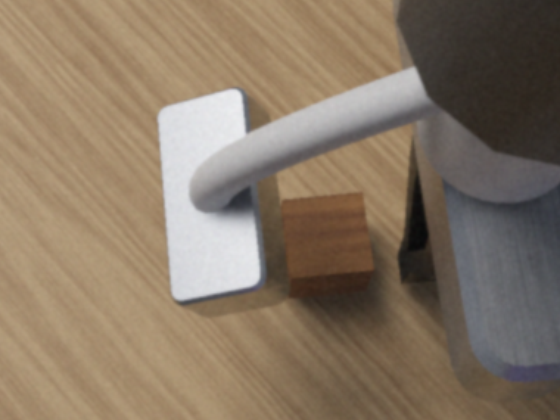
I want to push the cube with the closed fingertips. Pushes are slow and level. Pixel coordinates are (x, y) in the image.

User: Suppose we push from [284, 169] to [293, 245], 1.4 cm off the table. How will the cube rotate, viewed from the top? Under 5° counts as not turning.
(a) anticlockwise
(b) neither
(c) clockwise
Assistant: a
